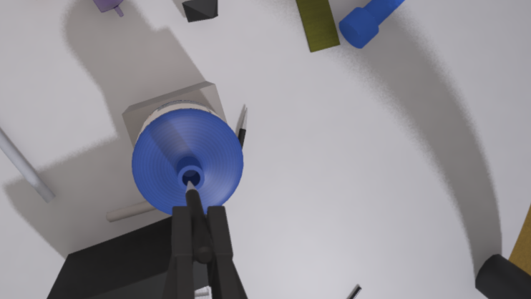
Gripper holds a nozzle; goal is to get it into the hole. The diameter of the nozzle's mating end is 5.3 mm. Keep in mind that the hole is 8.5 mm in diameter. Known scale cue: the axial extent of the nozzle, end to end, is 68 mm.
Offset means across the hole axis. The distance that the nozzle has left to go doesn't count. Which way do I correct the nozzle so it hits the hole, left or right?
right

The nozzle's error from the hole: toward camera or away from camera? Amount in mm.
Toward camera, 0.9 mm.
